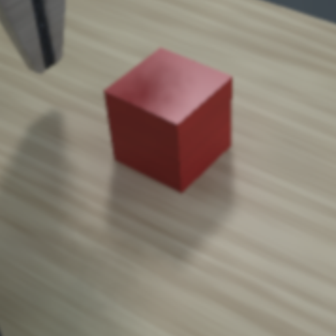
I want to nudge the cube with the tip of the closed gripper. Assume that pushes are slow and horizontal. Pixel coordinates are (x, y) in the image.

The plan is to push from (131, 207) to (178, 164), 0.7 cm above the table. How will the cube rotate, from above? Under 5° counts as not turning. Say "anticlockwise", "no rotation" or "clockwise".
anticlockwise
